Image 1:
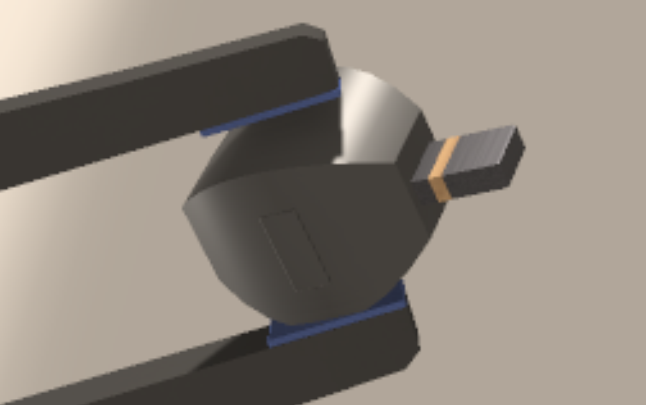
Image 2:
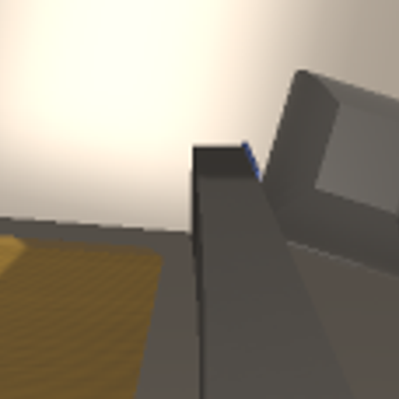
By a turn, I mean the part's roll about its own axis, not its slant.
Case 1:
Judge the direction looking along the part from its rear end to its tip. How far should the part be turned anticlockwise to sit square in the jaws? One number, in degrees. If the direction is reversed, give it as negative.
+18
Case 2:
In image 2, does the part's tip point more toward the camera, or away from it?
away
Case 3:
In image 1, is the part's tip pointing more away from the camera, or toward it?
toward
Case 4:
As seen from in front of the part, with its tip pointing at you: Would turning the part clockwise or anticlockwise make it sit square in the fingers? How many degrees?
clockwise, 18°
